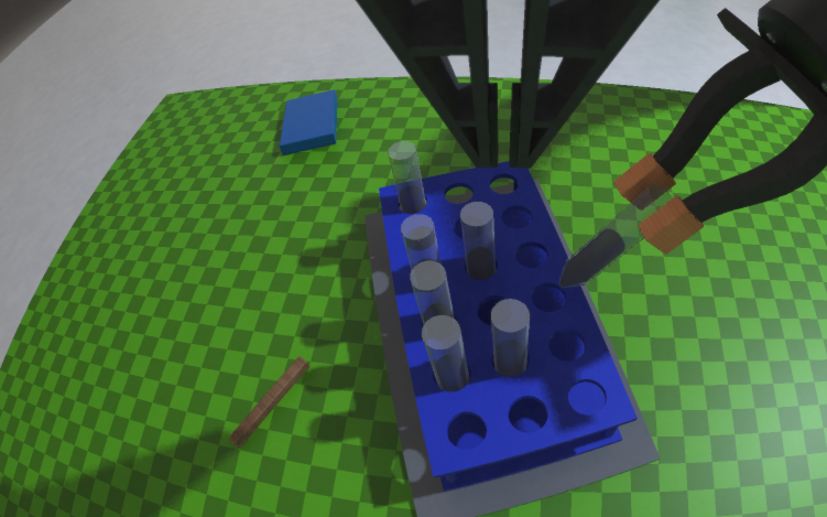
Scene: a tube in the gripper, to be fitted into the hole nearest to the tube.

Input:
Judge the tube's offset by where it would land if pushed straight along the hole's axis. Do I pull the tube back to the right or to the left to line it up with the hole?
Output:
left

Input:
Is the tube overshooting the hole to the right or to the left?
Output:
right

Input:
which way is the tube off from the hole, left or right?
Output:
right

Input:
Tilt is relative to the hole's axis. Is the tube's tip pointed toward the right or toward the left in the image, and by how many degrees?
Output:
Toward the left, 29°

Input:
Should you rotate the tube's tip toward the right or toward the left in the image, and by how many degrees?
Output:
Toward the right, 29°

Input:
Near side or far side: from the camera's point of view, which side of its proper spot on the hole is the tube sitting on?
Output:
Far side

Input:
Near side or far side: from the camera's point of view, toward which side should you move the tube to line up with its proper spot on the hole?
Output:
Near side

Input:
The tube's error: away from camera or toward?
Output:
Away from the camera.
